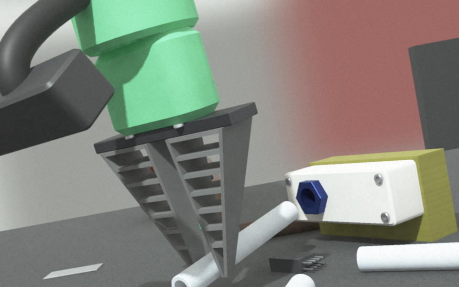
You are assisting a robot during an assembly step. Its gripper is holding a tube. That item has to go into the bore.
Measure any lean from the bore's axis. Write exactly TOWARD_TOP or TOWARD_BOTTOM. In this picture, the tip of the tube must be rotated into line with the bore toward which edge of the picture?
TOWARD_BOTTOM
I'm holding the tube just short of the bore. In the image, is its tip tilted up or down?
Up
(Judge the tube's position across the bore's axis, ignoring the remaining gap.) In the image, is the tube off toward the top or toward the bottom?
Bottom
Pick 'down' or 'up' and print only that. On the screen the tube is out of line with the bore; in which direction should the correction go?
up
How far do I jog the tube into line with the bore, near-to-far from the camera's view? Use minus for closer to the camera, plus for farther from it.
+3.5 mm
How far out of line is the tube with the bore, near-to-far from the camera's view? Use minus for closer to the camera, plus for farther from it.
-3.5 mm
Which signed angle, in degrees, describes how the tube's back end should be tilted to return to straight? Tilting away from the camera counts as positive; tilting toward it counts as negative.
+15°
